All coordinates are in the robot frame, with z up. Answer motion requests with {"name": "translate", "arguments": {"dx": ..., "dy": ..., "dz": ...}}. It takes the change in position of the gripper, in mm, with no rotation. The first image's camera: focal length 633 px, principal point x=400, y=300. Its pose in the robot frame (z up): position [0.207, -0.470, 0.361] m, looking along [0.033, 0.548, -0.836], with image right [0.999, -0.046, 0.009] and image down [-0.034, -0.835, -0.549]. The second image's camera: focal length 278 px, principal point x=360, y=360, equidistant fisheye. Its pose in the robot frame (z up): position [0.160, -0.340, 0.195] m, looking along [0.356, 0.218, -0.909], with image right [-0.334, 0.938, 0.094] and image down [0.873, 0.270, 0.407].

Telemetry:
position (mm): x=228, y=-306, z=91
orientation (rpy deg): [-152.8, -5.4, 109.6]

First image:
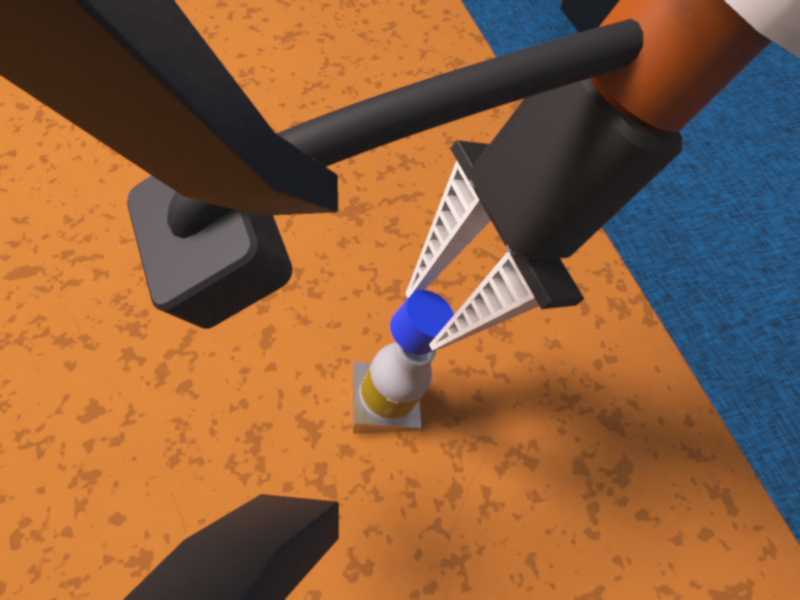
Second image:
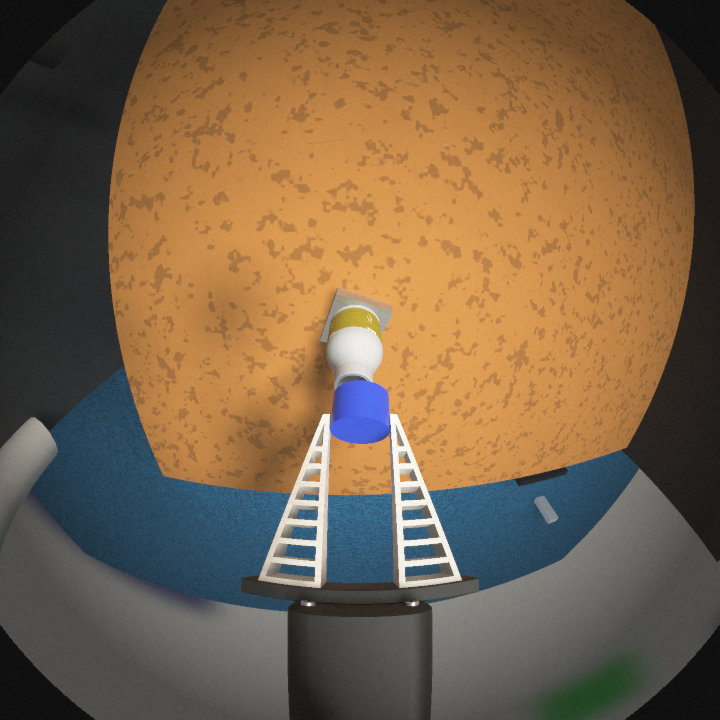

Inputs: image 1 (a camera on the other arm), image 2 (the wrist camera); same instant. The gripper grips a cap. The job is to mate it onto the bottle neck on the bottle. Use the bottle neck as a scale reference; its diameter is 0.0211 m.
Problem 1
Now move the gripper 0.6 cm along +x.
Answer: {"name": "translate", "arguments": {"dx": 6, "dy": 0, "dz": 0}}

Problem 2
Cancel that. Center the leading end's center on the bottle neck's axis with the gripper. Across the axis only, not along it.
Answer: {"name": "translate", "arguments": {"dx": 5, "dy": -2, "dz": -2}}
